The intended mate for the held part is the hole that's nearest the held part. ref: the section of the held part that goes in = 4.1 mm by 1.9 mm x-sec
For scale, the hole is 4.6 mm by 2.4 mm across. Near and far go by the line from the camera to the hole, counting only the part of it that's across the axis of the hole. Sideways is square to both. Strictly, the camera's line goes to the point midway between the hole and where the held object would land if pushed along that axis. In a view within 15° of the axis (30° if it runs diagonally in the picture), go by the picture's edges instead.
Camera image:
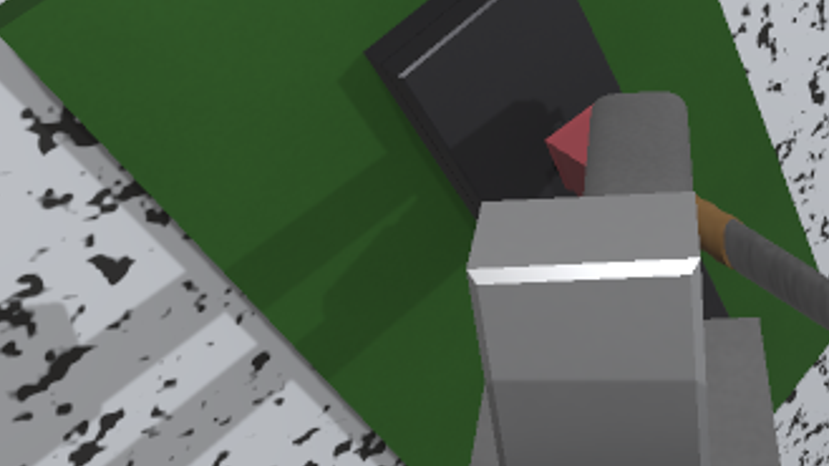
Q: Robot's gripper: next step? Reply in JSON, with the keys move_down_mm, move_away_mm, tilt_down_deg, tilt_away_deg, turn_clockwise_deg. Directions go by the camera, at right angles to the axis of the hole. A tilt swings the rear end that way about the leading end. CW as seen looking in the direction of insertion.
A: {"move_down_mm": 3.8, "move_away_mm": 4.5, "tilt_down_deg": 0, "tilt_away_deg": 5, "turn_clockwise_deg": -6}

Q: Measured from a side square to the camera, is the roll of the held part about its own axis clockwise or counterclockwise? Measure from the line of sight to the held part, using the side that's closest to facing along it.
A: clockwise

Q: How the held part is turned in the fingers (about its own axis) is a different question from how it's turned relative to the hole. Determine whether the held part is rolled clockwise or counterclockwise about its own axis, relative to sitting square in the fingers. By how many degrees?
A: Unclear from this view: somewhere between 3 deg counterclockwise and 35 deg counterclockwise. A closer look or another angle would help.

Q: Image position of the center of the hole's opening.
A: (562, 166)

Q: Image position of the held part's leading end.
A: (559, 133)

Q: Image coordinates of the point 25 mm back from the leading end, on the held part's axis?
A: (668, 202)

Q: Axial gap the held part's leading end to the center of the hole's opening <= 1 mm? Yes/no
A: yes

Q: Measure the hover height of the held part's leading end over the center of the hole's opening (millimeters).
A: 0

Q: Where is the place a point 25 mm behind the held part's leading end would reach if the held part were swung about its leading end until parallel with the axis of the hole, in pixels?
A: (678, 207)

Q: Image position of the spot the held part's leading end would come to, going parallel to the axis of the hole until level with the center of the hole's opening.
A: (558, 132)
